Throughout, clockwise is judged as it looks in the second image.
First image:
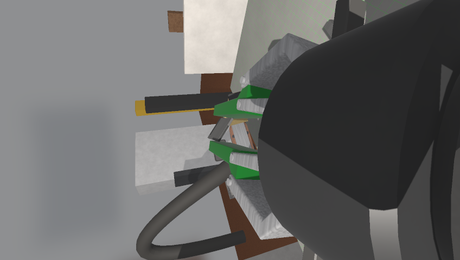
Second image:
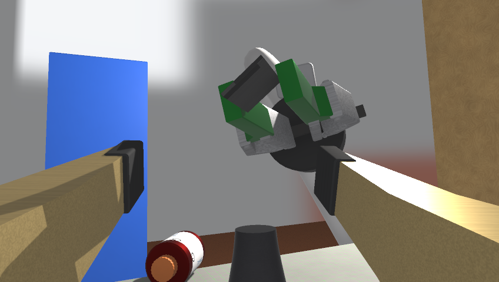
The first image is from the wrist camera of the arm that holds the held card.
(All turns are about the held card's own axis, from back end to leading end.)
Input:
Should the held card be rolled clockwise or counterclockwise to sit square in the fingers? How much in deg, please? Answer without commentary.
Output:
Clockwise, 26°
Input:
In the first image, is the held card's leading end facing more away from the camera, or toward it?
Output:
Away
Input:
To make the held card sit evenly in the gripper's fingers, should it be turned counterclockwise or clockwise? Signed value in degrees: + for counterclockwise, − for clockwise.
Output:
-26
